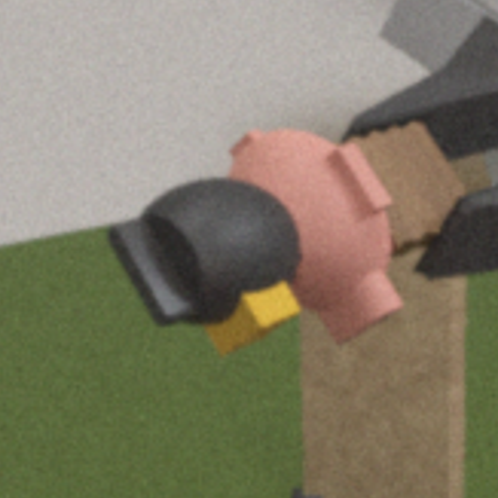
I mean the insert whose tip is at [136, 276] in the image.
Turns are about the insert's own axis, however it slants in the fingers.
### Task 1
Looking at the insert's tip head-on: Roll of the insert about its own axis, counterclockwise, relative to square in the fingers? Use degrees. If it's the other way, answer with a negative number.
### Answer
-21.1
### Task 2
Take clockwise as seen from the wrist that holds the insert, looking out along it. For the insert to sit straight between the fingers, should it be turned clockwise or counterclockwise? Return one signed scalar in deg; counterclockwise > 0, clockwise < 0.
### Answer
-21.1
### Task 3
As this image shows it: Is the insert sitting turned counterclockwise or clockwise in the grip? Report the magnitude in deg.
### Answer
Clockwise, 21.1°
